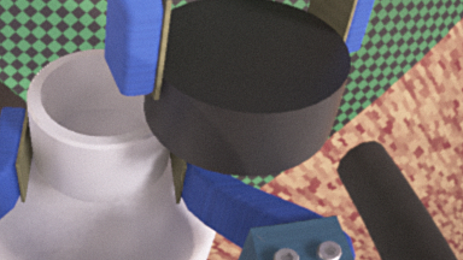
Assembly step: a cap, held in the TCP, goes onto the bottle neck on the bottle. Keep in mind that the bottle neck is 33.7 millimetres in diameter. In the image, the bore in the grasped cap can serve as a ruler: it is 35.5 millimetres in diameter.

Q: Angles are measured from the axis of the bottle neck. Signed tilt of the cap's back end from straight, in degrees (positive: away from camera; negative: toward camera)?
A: +3°

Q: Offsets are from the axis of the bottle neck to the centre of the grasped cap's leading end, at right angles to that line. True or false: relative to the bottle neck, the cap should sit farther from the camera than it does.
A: True

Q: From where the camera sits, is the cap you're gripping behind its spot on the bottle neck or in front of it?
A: In front

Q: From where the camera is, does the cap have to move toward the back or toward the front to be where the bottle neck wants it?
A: back

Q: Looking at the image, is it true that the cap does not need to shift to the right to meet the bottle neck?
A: Yes
